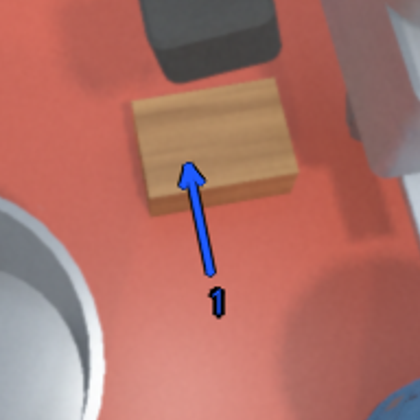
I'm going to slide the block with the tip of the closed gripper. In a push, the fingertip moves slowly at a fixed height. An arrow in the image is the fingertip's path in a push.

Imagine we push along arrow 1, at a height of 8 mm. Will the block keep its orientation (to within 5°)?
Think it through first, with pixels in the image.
The push goes from [210, 272] to [188, 166].
In the image, it goes mostly up.
The center of mass is at [212, 147]. Projected to the push's height, it's at [211, 151].
The push's line passes left of the center of mass.
Pushing up, left of the center of mass, turns it clockwise.
Answer: No.
